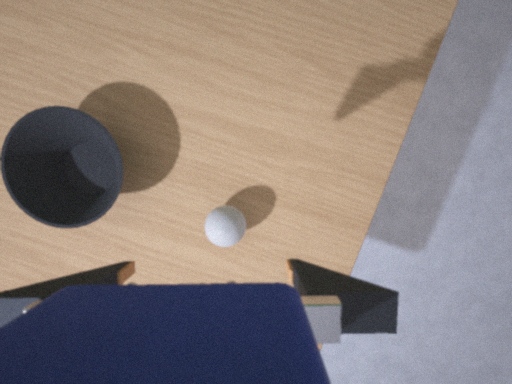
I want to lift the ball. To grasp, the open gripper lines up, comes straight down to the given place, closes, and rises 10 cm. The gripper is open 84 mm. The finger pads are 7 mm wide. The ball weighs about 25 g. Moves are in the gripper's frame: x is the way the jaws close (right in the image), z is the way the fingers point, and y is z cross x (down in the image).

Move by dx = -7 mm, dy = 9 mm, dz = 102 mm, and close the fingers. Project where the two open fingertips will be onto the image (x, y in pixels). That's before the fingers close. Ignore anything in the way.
(180, 231) and (265, 230)

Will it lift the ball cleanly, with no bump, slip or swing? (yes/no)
no
